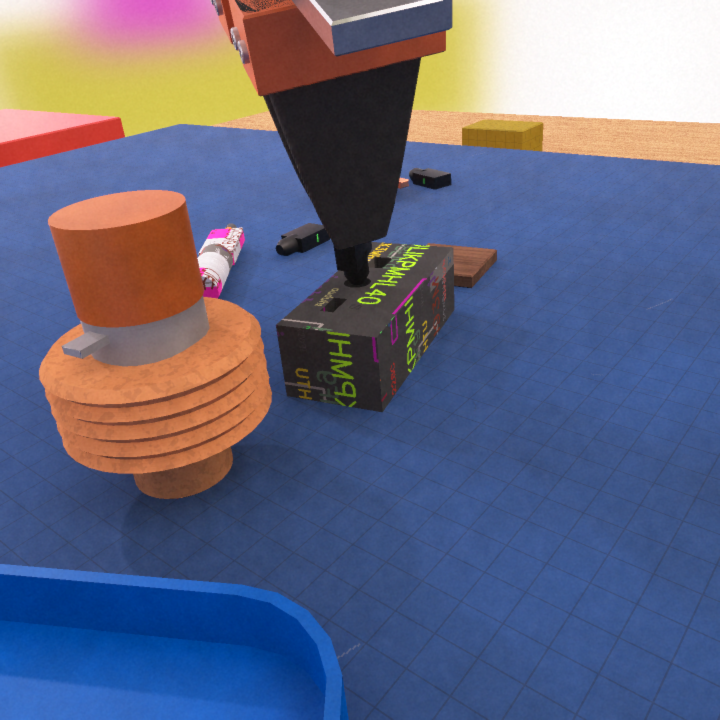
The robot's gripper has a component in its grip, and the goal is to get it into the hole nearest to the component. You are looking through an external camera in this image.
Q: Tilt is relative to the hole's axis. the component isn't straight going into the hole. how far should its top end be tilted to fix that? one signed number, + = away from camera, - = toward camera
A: +18°
